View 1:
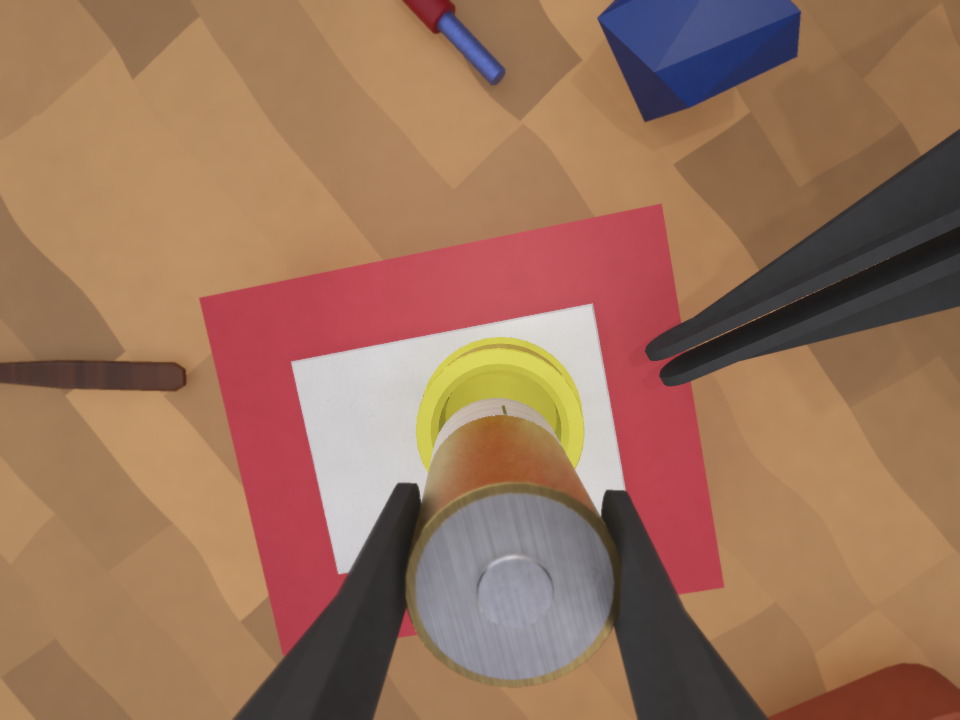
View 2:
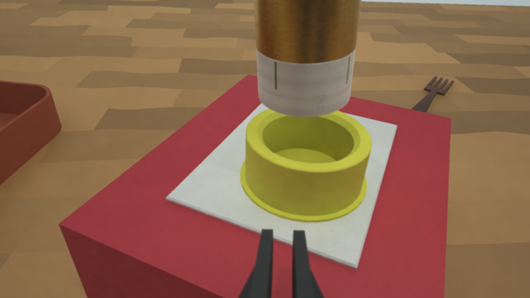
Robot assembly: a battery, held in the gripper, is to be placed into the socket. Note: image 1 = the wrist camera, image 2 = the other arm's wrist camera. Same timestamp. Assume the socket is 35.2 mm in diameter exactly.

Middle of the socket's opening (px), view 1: (499, 432)
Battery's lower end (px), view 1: (496, 460)
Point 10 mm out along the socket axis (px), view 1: (498, 441)
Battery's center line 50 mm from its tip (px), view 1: (509, 553)
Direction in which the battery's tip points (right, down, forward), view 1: [-0.01, -0.14, 0.99]
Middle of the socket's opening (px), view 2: (308, 132)
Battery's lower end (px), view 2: (303, 94)
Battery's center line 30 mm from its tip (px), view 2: (306, 9)
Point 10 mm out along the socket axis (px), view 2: (311, 109)
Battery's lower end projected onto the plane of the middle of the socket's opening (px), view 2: (299, 128)
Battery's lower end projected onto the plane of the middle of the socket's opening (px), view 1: (498, 446)
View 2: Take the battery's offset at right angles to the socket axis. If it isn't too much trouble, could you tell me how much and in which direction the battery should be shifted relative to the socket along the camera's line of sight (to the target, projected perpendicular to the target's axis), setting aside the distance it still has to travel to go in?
2 mm toward the camera
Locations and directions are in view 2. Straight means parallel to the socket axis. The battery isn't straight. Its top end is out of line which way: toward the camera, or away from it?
toward
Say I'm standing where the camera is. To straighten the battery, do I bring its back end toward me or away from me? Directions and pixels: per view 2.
Away
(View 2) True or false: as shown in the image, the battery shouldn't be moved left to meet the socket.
True
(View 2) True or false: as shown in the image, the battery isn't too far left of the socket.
False
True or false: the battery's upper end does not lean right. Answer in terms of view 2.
true
